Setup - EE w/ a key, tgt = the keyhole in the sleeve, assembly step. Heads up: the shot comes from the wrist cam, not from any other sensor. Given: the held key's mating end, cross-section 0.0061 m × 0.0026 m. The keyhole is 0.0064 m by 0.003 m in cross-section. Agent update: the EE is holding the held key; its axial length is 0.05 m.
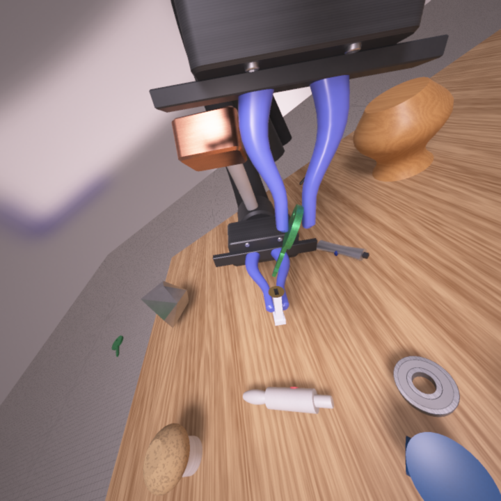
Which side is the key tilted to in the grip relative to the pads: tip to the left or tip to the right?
Left

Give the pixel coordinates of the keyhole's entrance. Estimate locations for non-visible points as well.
(276, 291)

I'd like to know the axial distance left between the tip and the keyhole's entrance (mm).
17 mm

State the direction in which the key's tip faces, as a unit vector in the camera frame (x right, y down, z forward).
[-0.23, 0.83, 0.51]

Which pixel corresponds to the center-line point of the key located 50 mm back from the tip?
(300, 206)

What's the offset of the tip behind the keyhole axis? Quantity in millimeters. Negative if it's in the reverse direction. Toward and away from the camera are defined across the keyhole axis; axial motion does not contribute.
-2

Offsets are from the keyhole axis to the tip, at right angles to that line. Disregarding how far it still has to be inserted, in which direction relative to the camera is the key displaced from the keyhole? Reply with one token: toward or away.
toward

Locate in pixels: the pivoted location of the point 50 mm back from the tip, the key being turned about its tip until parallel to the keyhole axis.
(266, 206)

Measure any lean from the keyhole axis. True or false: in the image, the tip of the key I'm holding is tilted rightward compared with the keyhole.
False

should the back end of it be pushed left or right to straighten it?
left

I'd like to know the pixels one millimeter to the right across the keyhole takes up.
1.4

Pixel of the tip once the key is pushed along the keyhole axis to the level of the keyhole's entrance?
(275, 293)

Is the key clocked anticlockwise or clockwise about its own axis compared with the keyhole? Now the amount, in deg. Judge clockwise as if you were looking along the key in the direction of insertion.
Hard to tell from this view: somewhere between 42° clockwise and 3° clockwise. A closer look or another angle would help.

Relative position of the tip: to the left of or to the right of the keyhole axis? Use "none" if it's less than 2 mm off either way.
none

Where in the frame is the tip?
(273, 275)

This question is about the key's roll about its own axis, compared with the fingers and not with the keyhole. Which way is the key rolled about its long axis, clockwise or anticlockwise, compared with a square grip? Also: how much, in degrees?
Unclear from this view: somewhere between 42° clockwise and 2° clockwise. A closer look or another angle would help.
